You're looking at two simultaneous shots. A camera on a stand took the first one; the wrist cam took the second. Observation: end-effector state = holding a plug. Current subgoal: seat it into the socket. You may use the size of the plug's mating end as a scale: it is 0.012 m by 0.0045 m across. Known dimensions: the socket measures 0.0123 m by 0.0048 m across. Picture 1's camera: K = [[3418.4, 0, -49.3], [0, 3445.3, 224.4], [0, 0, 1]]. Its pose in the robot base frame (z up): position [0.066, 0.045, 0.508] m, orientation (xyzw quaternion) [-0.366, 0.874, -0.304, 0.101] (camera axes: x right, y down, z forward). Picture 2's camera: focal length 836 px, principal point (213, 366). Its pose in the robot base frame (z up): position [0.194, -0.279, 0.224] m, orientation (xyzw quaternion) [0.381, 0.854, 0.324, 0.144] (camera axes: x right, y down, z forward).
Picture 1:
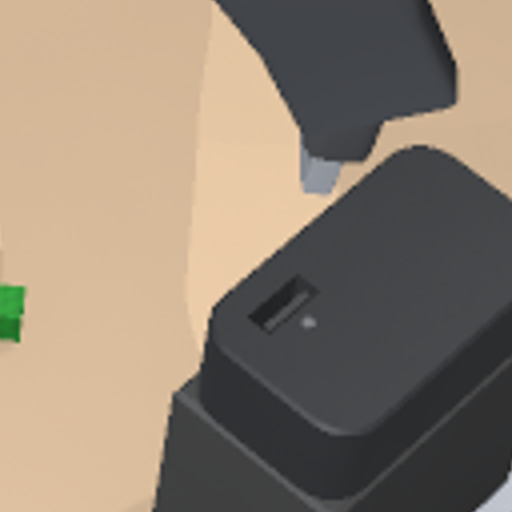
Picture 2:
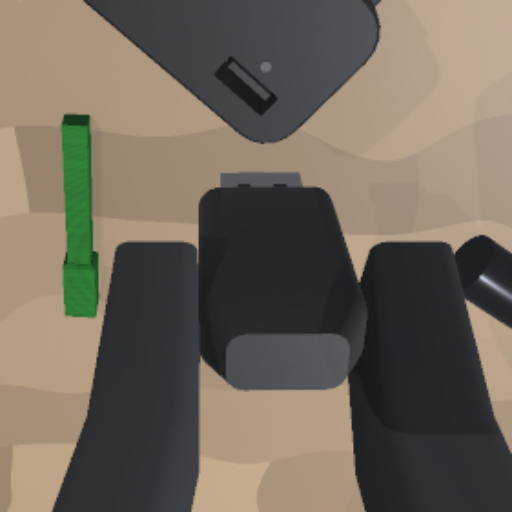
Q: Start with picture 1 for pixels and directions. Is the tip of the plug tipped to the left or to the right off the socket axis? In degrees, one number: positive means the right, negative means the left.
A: -7
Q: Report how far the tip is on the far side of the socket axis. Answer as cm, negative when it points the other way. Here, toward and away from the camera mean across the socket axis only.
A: -0.1
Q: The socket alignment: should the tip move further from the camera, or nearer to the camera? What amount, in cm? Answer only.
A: 0.1 cm further
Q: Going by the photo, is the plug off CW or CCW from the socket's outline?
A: It's off 42° CCW.
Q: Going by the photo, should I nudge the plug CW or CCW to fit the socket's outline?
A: Nudge it 42° CW.
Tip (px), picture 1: (314, 162)
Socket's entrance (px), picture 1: (283, 304)
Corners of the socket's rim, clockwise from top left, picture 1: (246, 317), (297, 273), (320, 291), (269, 335)
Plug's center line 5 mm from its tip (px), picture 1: (323, 142)
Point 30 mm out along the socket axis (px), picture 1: (308, 186)
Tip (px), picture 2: (259, 185)
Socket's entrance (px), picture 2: (246, 86)
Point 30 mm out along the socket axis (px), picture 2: (251, 164)
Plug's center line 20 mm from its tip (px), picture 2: (268, 245)
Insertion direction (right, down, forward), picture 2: [0.00, -0.66, 0.75]
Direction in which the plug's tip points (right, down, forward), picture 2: [-0.02, -0.57, 0.82]
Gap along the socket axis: 3.7 cm
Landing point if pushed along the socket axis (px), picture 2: (251, 86)
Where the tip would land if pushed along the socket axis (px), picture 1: (284, 308)
